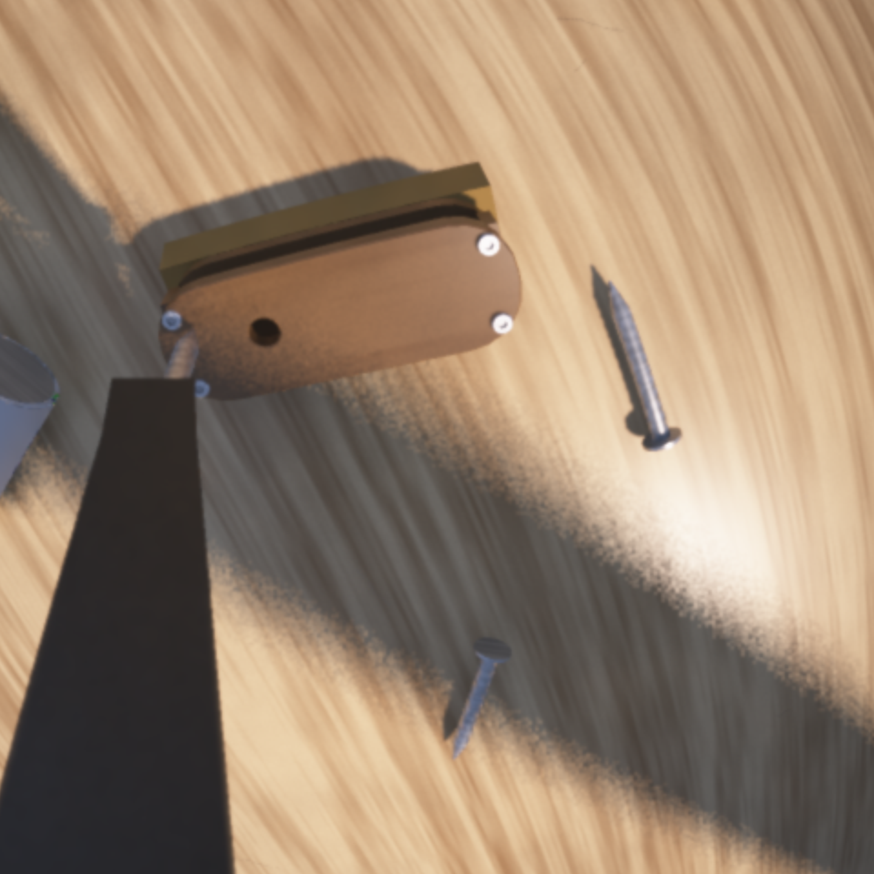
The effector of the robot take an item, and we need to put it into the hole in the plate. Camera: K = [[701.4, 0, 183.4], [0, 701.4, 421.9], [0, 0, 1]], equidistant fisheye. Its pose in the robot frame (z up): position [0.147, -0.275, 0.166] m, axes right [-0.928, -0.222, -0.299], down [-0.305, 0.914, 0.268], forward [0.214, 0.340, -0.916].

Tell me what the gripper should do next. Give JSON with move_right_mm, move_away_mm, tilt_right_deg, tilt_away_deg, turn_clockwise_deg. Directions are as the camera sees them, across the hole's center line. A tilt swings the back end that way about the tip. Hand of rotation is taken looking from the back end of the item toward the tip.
{"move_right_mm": 14.3, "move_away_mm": -3.9, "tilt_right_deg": -2, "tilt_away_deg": -5, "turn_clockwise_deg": 0}

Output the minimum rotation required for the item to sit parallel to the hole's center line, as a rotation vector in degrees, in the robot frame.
[5, 1, 0]

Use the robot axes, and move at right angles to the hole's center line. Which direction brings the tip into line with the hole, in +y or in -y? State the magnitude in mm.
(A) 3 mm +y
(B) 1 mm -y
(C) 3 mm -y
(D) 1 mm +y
C

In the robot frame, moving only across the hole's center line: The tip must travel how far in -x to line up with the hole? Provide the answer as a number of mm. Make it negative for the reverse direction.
14

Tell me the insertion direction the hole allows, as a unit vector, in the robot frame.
[0.16, -0.27, -0.95]

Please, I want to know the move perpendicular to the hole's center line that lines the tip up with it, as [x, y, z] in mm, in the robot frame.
[-14.4, -2.7, -1.6]

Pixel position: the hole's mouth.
(264, 333)

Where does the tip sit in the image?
(193, 329)

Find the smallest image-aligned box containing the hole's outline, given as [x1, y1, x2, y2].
[248, 318, 280, 347]

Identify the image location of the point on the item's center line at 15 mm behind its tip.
(179, 369)

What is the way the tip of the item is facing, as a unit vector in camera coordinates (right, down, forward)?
[0.19, -0.62, 0.76]

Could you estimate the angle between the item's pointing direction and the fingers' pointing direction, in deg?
11°

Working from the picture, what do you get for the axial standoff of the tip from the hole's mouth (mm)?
1 mm

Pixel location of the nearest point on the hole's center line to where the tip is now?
(263, 335)

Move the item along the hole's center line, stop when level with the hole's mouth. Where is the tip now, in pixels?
(194, 327)
